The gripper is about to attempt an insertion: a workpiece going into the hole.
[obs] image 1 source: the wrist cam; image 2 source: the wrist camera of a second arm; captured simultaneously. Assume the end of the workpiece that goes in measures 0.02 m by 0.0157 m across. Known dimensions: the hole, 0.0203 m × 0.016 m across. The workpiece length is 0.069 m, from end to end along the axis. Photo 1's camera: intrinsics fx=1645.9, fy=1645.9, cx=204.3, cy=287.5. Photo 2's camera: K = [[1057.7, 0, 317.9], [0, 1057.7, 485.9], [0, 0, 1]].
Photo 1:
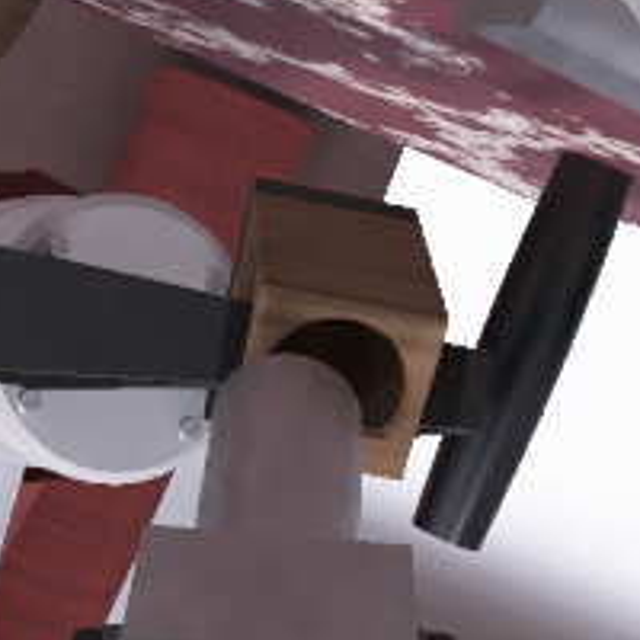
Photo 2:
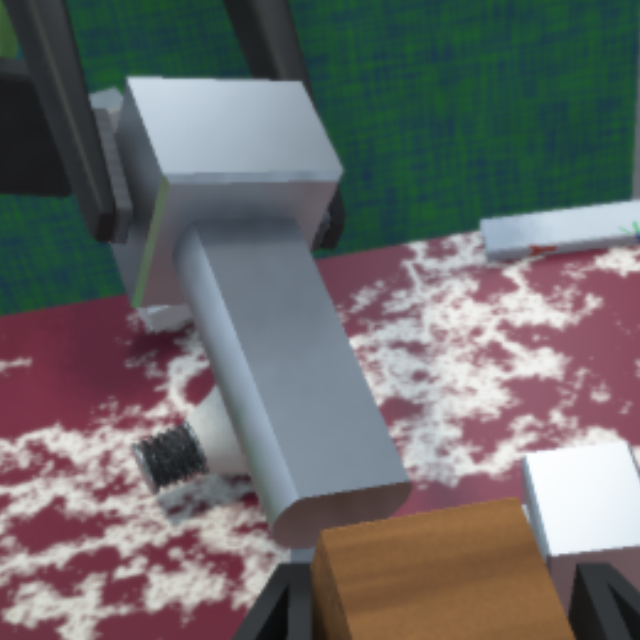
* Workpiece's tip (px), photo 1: (286, 420)
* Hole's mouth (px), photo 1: (334, 387)
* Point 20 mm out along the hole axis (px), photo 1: (345, 462)
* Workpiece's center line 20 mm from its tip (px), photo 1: (280, 500)
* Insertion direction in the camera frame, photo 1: [0.00, -0.43, 0.90]
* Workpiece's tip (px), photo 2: (342, 511)
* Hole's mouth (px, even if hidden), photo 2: (399, 558)
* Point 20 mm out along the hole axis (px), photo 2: (358, 435)
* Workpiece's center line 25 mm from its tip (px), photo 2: (283, 363)
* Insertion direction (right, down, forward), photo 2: [0.26, 0.85, -0.46]
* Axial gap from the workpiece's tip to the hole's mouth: 7.1 mm
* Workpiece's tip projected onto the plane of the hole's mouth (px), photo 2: (356, 558)
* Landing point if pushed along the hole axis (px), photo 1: (284, 394)
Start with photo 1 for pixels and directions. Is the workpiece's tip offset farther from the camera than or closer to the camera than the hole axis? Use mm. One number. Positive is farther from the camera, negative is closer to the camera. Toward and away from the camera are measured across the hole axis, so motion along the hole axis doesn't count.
0.3
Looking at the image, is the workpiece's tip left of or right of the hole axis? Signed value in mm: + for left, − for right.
7.0
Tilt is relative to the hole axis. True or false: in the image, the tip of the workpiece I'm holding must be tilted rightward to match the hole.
False
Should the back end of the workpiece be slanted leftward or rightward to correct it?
It should be slanted rightward.
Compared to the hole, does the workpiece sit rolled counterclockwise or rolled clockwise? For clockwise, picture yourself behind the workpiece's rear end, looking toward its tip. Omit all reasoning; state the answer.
Counterclockwise
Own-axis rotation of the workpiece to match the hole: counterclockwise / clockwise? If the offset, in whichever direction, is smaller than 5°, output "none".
Clockwise
